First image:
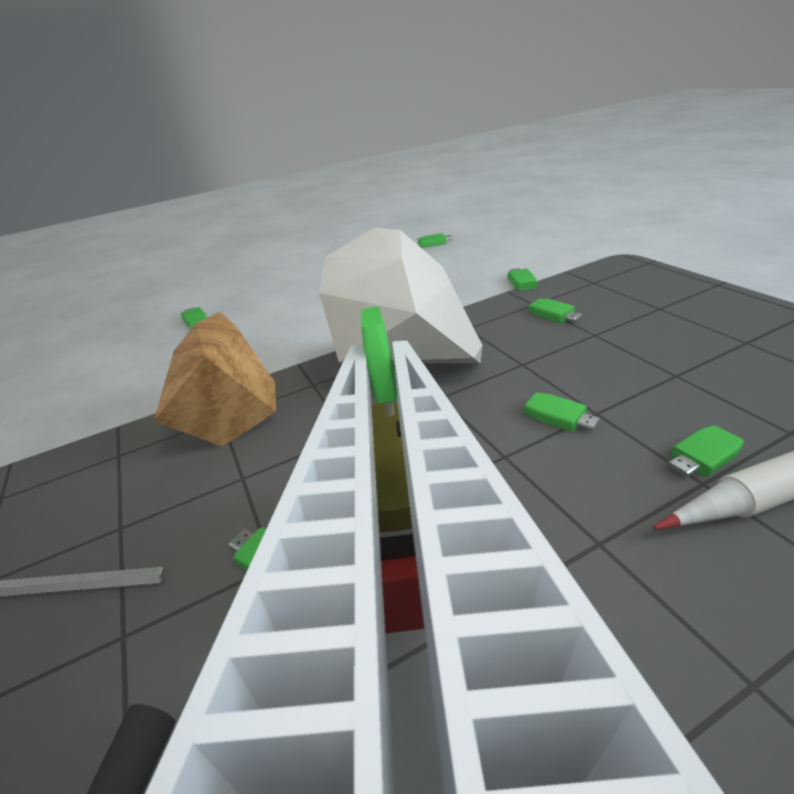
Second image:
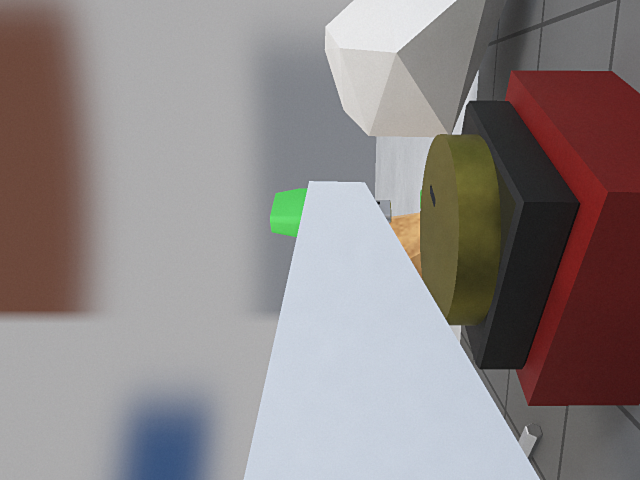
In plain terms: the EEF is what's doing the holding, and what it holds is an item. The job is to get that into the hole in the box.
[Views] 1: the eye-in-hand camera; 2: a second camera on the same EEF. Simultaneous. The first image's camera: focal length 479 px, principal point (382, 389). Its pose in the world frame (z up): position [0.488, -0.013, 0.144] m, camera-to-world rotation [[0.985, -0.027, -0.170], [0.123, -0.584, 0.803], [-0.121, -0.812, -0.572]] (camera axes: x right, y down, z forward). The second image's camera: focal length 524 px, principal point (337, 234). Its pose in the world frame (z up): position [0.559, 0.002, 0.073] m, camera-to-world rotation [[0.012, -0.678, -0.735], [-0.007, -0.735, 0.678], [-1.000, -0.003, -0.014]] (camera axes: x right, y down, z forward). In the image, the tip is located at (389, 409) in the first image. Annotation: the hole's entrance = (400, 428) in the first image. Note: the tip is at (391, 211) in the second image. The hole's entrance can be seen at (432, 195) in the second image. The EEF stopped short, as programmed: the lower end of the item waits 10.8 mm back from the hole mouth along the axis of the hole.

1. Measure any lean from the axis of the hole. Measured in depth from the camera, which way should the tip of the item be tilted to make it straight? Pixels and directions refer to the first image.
Away from the camera
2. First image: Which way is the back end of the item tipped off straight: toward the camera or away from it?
The back end is tipped away from the camera.
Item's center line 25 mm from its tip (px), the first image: (374, 333)
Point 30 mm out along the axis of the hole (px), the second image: (315, 195)
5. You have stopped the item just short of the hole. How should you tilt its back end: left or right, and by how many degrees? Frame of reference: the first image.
Right, 3°
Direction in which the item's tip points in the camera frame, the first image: [0.17, 0.83, 0.53]
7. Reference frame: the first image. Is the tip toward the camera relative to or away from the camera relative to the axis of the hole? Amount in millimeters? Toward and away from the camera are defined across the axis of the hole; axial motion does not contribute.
Toward, 3.4 mm
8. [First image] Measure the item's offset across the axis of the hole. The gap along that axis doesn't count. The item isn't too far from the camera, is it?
No, it isn't.
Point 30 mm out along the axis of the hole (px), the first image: (390, 345)
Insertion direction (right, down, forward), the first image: [0.12, 0.81, 0.57]
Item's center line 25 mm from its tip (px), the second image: (293, 212)
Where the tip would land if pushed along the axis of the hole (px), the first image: (393, 436)
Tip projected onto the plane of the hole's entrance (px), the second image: (433, 211)
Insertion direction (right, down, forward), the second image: [1.00, 0.00, 0.01]
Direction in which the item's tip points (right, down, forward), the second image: [1.00, -0.01, -0.06]
